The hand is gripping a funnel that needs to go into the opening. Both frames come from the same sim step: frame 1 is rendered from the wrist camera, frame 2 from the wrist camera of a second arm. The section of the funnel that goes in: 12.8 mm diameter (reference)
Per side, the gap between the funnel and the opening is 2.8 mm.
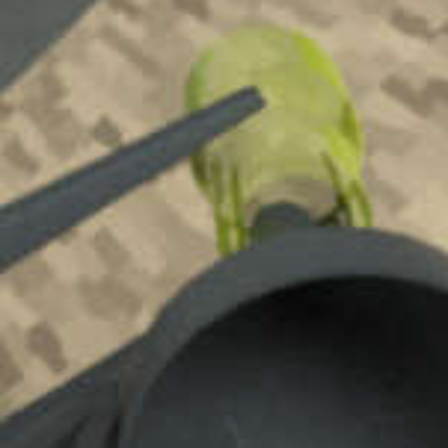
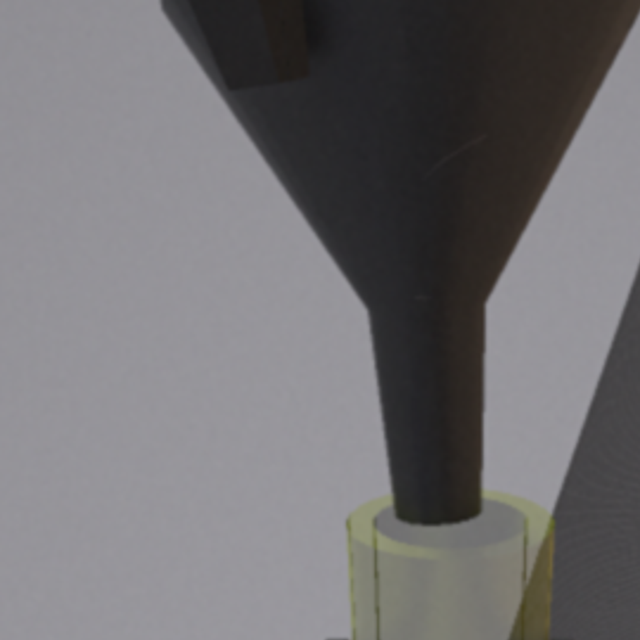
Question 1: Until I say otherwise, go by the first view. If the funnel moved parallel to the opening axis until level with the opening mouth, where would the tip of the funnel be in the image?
[281, 226]
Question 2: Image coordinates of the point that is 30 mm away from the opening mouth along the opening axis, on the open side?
[319, 331]
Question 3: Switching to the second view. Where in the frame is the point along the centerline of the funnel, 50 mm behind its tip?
[410, 12]
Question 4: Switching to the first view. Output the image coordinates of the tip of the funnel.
[282, 231]
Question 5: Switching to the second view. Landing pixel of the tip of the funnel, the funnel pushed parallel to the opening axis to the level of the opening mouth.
[438, 525]
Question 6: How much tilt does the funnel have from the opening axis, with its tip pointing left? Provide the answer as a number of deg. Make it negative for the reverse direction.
-3
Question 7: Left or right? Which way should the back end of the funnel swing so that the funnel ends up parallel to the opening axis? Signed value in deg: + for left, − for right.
-3
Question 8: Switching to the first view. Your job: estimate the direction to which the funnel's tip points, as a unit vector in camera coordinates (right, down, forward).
[-0.14, -0.39, 0.91]
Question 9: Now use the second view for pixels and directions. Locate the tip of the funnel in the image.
[438, 512]
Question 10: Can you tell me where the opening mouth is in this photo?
[450, 520]
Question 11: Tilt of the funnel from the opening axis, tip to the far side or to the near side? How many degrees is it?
near side, 2°
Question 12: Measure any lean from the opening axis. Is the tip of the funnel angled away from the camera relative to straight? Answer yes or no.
no
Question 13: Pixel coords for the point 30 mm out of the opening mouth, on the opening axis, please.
[450, 251]
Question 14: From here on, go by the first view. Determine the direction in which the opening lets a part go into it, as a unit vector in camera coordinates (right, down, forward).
[-0.14, -0.45, 0.88]
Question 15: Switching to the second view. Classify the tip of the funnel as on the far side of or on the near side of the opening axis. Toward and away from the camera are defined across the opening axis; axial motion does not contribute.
near side
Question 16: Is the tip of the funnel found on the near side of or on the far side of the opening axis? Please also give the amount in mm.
near side, 1.6 mm
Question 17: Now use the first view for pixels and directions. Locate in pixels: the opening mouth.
[294, 228]
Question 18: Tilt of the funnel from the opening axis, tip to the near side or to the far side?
far side
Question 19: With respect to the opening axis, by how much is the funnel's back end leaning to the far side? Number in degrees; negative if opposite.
-3
